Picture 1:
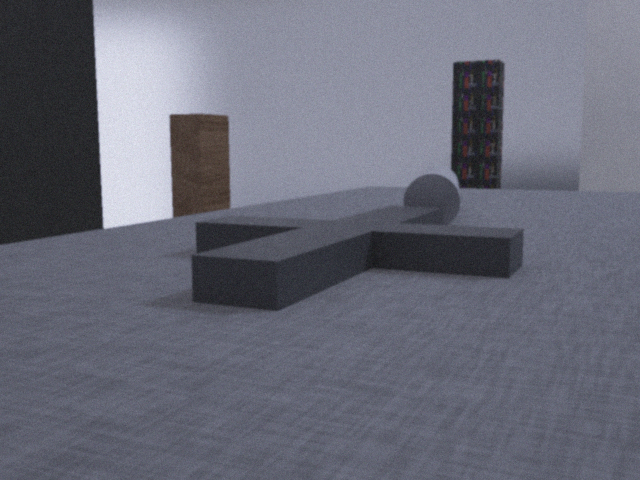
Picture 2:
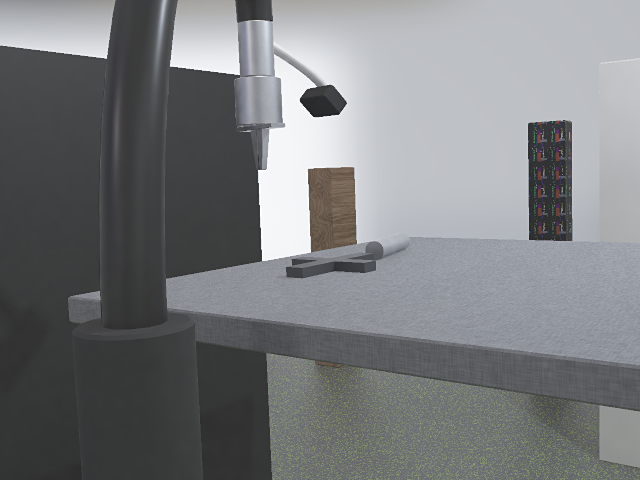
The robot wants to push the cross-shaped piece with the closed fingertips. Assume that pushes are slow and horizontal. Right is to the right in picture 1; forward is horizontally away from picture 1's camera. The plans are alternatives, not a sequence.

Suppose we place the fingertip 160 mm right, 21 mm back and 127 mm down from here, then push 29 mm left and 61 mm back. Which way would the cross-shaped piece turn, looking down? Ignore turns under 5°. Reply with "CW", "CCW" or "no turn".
CW

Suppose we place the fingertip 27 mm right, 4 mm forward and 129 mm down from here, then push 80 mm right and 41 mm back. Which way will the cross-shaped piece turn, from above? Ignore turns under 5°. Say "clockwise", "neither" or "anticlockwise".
neither

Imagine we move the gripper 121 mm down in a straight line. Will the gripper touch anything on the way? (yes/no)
no

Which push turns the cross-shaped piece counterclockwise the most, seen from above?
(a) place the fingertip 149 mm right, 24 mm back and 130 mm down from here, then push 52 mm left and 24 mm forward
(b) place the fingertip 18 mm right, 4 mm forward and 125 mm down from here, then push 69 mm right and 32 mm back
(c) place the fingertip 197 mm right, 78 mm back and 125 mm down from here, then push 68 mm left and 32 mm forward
(a)

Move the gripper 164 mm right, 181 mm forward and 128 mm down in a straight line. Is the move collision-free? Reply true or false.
false

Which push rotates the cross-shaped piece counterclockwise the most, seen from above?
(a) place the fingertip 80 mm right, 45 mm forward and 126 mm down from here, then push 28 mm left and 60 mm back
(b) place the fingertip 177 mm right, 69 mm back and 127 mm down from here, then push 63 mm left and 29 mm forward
(a)

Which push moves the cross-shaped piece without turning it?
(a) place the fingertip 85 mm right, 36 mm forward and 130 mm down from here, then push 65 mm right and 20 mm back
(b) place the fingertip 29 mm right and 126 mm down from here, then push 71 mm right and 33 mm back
(b)
